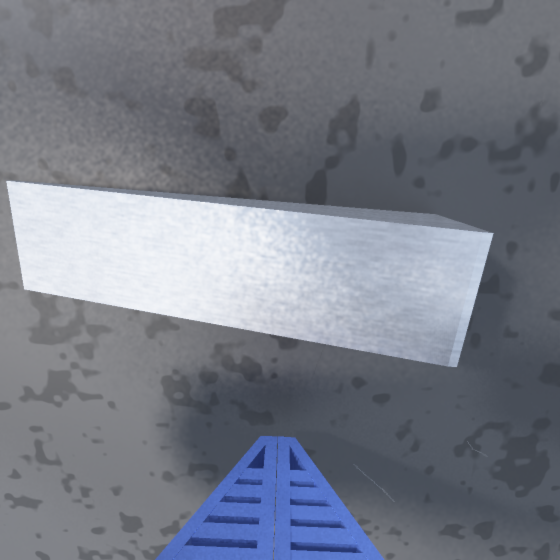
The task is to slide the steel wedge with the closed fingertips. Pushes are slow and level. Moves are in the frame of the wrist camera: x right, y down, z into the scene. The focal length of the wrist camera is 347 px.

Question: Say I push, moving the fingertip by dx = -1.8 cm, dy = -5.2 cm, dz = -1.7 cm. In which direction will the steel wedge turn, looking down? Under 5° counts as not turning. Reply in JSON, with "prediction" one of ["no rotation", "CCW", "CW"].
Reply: {"prediction": "CW"}
